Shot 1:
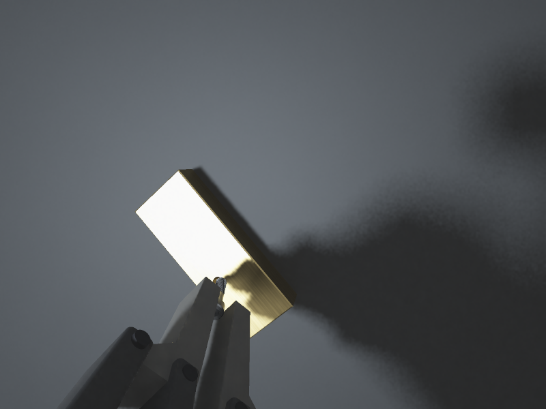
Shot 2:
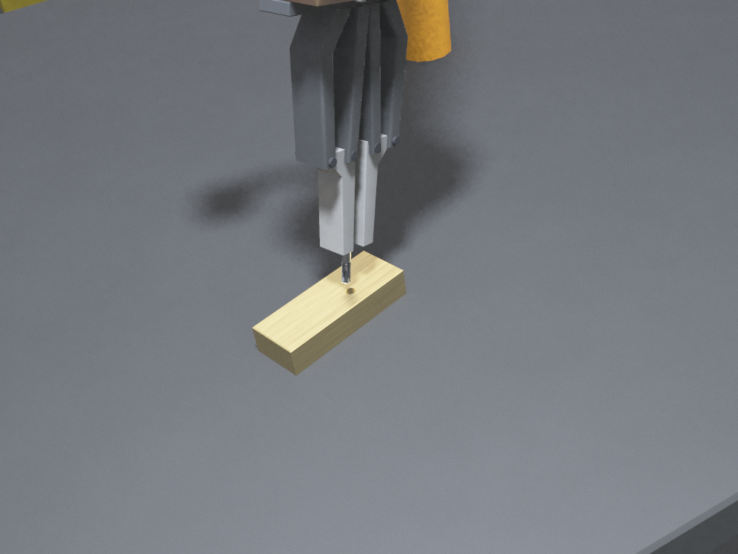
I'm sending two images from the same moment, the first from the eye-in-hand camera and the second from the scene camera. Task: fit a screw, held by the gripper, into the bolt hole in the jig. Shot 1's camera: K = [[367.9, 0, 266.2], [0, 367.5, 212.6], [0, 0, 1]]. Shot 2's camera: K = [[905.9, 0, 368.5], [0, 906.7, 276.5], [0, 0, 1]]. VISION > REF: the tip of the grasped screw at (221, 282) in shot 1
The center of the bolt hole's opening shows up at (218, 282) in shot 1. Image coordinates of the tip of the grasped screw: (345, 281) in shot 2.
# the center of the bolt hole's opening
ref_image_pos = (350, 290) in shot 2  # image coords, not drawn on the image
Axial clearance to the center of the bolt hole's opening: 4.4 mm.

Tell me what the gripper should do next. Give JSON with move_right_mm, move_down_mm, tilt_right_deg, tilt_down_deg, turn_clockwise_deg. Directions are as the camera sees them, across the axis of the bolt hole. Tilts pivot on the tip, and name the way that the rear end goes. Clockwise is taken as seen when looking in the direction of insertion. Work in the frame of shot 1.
{"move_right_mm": -3.0, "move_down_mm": 1.7, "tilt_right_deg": -11, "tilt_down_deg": -10, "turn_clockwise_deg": 0}
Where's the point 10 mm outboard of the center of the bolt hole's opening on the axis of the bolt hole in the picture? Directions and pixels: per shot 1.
(211, 289)
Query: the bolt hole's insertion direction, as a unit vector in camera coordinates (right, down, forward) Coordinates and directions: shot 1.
[0.19, -0.13, 0.97]
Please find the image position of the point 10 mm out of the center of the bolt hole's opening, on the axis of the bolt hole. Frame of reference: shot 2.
(347, 276)
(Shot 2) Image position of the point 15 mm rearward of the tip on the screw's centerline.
(346, 255)
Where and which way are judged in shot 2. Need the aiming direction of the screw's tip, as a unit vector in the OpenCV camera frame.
[-0.03, 0.90, 0.44]
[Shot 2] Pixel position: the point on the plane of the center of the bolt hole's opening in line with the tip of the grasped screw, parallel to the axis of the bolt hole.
(347, 287)
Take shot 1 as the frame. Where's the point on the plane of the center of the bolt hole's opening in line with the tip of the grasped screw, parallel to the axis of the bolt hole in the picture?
(224, 279)
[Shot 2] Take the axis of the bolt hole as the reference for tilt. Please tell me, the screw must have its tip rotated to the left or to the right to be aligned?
To the right.
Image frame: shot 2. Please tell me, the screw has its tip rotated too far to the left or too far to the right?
Too far to the left.
